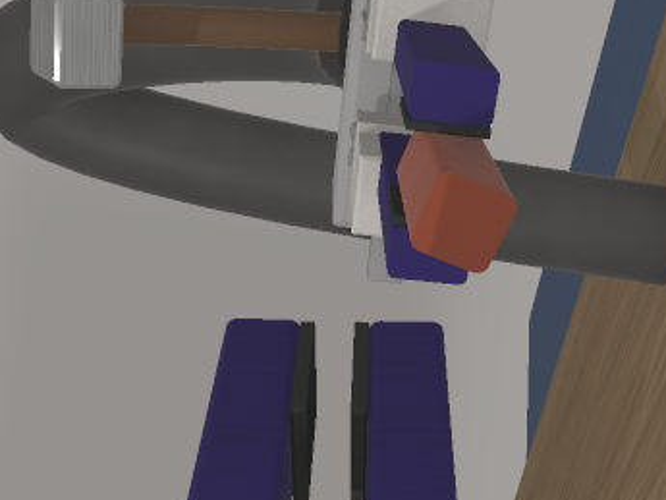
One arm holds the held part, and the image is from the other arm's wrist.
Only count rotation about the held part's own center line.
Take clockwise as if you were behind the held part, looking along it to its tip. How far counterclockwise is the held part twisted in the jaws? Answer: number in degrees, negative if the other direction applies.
16
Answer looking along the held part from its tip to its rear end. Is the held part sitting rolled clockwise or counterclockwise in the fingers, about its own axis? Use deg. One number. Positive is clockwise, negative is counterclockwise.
16
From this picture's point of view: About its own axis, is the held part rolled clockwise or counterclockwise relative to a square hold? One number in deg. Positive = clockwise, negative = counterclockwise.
16
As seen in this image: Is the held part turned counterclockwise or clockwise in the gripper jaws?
Clockwise
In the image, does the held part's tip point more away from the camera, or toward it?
Toward
